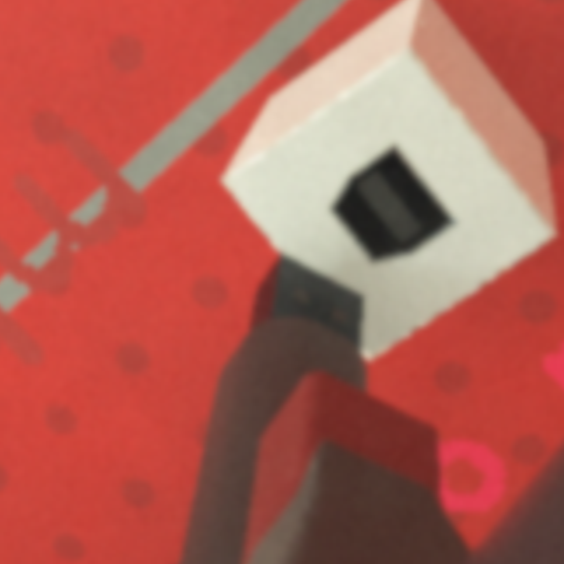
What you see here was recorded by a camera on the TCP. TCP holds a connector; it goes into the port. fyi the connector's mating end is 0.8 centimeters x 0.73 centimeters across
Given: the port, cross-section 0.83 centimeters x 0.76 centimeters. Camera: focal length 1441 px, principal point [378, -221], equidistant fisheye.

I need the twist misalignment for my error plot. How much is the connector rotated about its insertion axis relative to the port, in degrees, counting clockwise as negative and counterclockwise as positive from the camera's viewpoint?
21°
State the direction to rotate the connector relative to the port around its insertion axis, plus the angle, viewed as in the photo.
clockwise, 21°
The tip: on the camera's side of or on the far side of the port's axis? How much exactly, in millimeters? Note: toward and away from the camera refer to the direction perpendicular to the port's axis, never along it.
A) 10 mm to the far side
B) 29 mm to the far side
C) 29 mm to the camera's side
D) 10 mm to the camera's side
A
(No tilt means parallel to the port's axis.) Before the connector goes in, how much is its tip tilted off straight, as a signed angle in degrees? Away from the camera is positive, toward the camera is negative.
-6°
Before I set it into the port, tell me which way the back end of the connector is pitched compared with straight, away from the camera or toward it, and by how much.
Away from the camera by 6°
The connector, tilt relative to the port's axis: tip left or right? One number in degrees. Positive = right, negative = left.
-5
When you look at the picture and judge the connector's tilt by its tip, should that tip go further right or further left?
The tip should go further right.
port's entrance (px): [388, 210]
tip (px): [301, 304]
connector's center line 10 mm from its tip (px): [294, 365]
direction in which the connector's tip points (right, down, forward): [0.01, -0.15, 0.99]
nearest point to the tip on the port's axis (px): [386, 218]
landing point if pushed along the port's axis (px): [304, 294]
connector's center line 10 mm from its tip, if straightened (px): [285, 351]
